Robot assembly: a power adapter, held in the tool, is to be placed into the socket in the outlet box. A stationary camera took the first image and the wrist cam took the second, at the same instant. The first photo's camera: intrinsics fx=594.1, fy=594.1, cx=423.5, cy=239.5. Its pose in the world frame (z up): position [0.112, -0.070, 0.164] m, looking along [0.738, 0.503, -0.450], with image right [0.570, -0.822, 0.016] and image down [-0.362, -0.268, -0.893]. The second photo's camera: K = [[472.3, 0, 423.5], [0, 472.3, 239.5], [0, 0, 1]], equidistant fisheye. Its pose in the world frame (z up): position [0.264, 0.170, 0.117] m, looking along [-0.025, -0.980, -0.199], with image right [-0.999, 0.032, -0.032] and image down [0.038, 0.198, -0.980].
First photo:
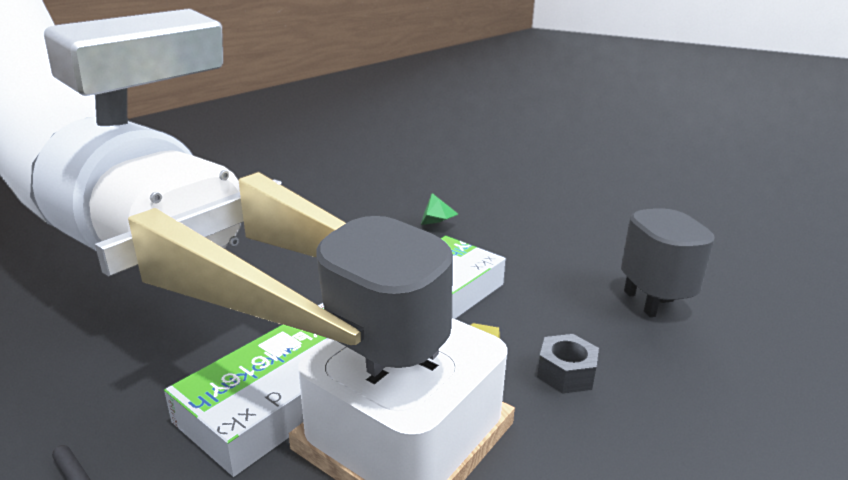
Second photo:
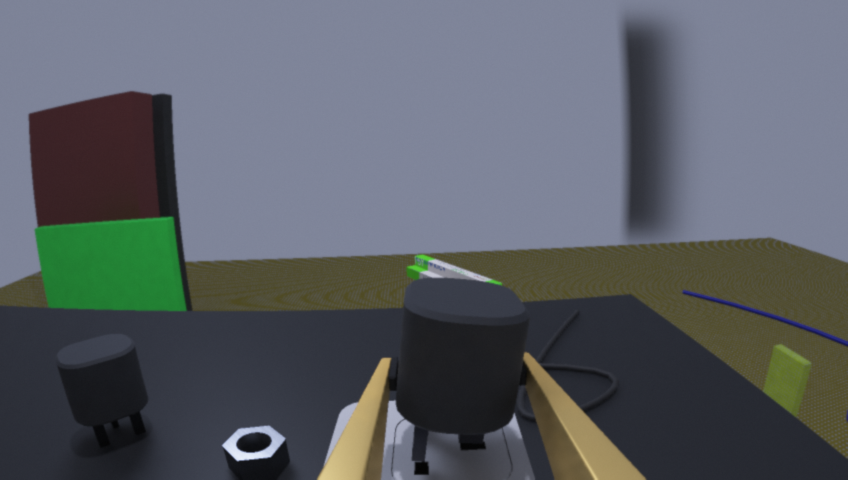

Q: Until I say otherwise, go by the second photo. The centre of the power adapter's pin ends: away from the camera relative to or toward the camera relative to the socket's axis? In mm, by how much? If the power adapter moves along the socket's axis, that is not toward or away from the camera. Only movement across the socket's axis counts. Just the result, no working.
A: Toward, 0.5 mm
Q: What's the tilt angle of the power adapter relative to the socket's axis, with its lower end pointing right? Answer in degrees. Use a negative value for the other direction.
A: -7
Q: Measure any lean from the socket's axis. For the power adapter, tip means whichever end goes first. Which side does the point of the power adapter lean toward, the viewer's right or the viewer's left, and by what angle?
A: The viewer's left, 7°
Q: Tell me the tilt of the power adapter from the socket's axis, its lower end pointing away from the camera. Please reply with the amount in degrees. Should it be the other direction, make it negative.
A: -3
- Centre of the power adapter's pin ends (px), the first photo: (390, 356)
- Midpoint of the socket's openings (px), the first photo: (390, 365)
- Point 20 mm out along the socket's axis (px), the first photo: (389, 322)
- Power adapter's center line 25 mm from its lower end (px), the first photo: (387, 306)
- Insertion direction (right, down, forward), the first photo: [-0.02, 0.89, 0.45]
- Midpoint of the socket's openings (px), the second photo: (450, 447)
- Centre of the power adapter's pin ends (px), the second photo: (447, 439)
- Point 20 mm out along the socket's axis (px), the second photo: (449, 396)
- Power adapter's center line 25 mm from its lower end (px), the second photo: (456, 372)
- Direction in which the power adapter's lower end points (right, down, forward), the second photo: [-0.09, 0.99, 0.15]
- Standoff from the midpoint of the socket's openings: 3.4 mm
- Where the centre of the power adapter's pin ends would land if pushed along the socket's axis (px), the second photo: (447, 448)
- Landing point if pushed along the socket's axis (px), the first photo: (390, 364)
